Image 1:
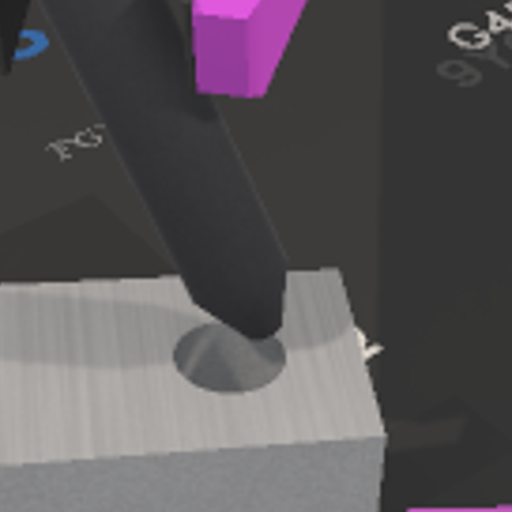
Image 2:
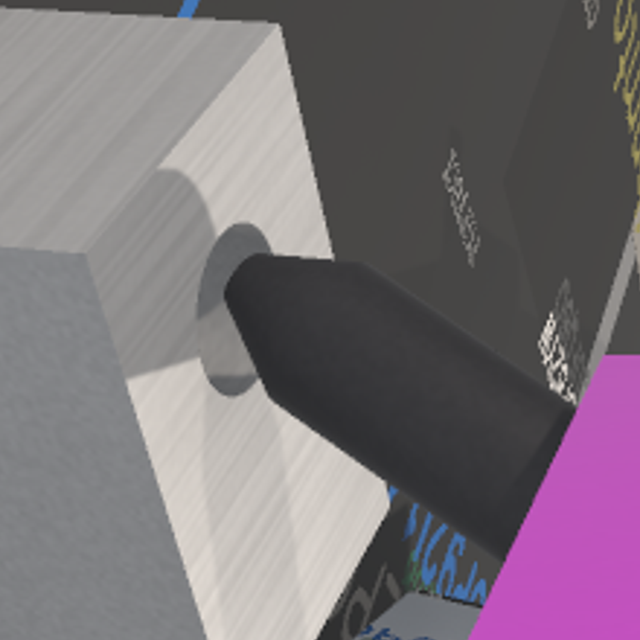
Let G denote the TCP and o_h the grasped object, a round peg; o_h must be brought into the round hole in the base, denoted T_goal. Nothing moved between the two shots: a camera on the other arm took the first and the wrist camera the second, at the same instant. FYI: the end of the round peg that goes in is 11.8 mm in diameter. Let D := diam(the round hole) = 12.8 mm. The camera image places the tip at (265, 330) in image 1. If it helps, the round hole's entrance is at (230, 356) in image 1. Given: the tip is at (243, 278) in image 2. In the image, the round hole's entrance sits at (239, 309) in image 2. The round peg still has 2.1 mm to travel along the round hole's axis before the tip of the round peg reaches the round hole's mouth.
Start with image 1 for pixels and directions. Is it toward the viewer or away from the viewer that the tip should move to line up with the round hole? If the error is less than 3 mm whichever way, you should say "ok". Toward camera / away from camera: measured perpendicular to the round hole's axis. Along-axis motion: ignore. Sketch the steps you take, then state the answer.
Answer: Image 1: tip at (265, 330), round hole at (230, 356)
Image 2: tip at (243, 278), round hole at (239, 309)
Let g be the gap along the axis, d the offset away from image 1's camera, and s the offset to the right in image 1
s ≈ 3.9 mm
In image 1 it looks 3.0 mm out along the axis: 0.76 g + 0.65 d - 0.01 s = 3.0
In image 2 it looks 0.1 mm out along the axis: 0.89 g - 0.39 d - 0.23 s = 0.1
Solving: g = 2.1 mm, d = 2.2 mm
Answer: ok
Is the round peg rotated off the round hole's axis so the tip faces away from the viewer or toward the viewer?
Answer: toward
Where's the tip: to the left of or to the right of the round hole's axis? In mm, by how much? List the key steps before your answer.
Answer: Tip at (265, 330), round hole at (230, 356)
Gap along the axis ≈ 2.1 mm
Pushed straight in, it lands at (264, 344)
Its miss has a component of 34.1 px to the right
Scale that way ≈ 8.8 px/mm
Offset = 34.1 / 8.8 = 3.9 mm
Answer: 3.9 mm right
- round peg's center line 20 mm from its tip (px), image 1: (190, 176)
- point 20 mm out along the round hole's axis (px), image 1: (232, 211)
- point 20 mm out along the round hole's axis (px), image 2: (498, 333)
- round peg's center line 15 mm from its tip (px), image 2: (411, 395)
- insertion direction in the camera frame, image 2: [-0.97, -0.09, 0.24]
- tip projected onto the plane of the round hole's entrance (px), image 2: (216, 275)
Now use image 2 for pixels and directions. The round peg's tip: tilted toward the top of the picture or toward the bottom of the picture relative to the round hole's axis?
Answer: up
